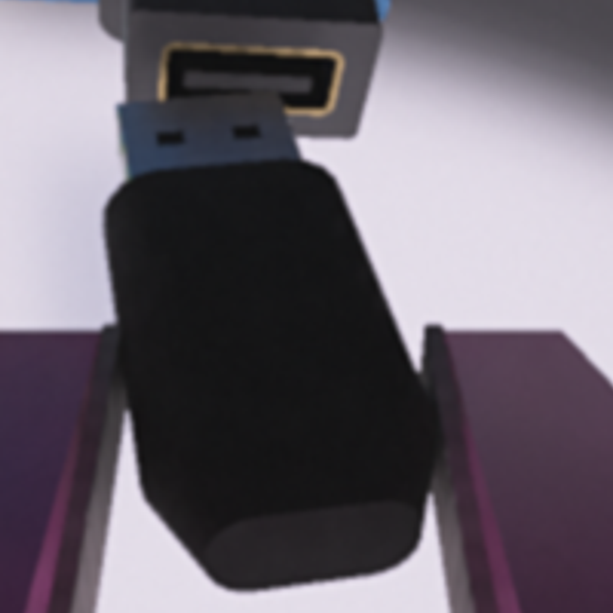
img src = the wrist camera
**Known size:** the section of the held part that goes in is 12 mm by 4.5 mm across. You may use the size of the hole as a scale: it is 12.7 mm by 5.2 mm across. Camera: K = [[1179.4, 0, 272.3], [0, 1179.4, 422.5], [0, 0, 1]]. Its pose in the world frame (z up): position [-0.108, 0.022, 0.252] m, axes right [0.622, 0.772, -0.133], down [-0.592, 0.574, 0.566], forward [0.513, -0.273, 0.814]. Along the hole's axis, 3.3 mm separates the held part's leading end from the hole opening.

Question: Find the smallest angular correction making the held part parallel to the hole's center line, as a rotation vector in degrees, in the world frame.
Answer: [8, 9, 4]
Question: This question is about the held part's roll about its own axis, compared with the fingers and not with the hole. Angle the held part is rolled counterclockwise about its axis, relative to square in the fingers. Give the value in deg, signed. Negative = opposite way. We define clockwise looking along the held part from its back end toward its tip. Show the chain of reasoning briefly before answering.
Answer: Across its tip, its midline runs from (116, 129) to (278, 116)
Square in the fingers, that would run from (116, 130) to (278, 115)
So it's rolled about 1° clockwise
Answer: -1
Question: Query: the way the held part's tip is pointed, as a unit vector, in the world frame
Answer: [0.65, -0.73, 0.21]
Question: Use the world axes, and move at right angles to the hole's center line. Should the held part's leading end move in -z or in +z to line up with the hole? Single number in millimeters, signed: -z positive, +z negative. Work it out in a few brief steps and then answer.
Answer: Move right ≈ 4.2 mm, along [0.68, 0.71, -0.17]
Move away from the camera ≈ -0.8 mm, along [0.12, 0.12, 0.99]
z: 4.2 × -0.17 + -0.8 × 0.99 = -1.5 mm
Answer: 1.5
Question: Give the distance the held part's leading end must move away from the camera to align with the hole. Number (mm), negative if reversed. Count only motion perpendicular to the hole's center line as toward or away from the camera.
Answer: -0.8
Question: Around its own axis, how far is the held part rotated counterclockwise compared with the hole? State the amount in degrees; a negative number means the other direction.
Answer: 5
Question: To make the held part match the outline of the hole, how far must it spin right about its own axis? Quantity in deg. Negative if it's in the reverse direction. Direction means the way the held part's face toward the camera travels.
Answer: 5
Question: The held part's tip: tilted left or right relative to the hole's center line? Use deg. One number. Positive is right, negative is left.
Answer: -6
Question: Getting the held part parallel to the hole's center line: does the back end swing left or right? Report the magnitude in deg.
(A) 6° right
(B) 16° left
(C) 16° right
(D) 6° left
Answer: D
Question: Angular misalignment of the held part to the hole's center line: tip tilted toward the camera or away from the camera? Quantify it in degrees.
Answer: away, 11°
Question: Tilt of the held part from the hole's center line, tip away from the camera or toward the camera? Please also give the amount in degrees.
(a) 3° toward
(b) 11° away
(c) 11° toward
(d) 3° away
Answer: b
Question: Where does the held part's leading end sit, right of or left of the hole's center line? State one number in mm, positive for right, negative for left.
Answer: -4.2
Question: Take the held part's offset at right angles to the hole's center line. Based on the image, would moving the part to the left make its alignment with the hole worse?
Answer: Yes
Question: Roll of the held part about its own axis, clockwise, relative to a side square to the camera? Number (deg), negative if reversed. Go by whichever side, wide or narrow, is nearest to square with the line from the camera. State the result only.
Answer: 12
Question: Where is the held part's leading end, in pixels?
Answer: (198, 123)
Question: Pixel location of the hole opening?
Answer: (250, 79)
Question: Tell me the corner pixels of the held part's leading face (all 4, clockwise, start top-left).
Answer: (113, 101), (278, 88), (277, 143), (118, 156)
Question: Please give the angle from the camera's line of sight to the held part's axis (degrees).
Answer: 30°
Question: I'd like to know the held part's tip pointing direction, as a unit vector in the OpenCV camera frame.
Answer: [-0.18, -0.68, 0.71]
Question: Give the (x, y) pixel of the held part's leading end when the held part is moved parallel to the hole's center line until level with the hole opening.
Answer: (195, 92)
